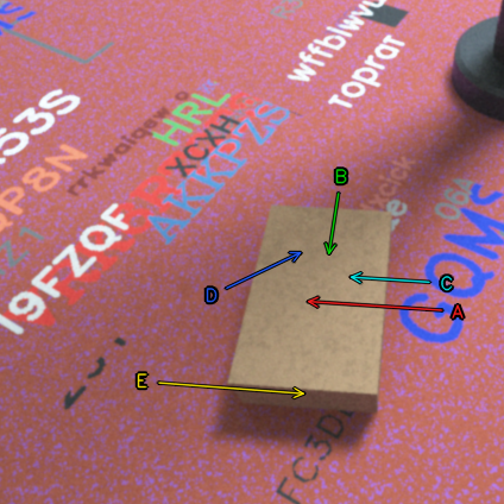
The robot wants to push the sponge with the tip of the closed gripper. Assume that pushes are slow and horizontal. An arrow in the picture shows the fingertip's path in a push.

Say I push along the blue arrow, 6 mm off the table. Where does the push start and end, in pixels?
From [226, 288] to [300, 252]

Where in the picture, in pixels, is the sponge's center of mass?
[321, 302]

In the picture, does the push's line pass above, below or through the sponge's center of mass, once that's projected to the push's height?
Above it

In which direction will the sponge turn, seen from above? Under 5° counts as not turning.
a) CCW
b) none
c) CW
c
